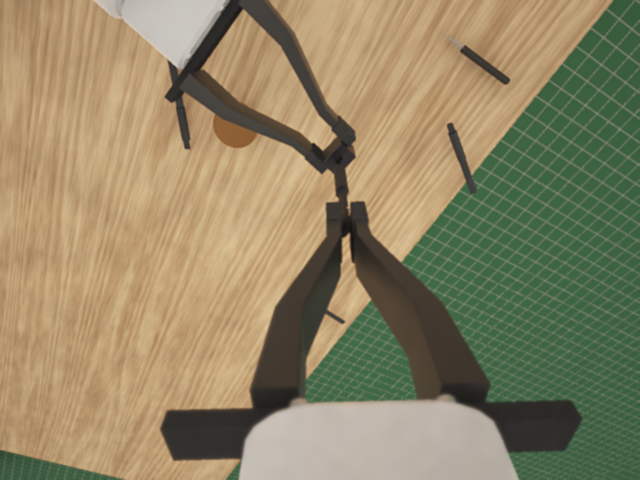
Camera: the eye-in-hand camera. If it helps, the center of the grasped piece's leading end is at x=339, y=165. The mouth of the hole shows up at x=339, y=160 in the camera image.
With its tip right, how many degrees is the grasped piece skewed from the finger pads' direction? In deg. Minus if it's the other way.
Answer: 0
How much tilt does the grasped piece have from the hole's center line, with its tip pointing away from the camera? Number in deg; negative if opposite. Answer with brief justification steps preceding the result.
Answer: Tip at x=339, y=165
50 mm back along its center line: x=342, y=198
If it were straight, that would be at x=342, y=198
The difference has a component of 0.0 px farther from the camera
At about 1.63 px/mm, that's 0.0 / 1.63 = 0.0 mm
Its back end leans asin(0.0 / 50) = 0° that way
=> 0
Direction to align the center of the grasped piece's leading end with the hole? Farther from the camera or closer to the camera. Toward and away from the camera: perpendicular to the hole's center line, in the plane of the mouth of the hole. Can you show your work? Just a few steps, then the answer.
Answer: Tip at x=339, y=165, hole at x=339, y=160
Gap along the axis ≈ 5.3 mm
Pushed straight in, it lands at x=338, y=162
Its miss has a component of 1.7 px farther from the camera
Scale that way ≈ 1.41 px/mm
Offset = 1.7 / 1.41 = 1.2 mm
=> closer
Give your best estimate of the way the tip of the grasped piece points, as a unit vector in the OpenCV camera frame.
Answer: [-0.01, -0.53, 0.85]
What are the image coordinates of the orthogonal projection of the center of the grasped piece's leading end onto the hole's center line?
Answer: x=339, y=163
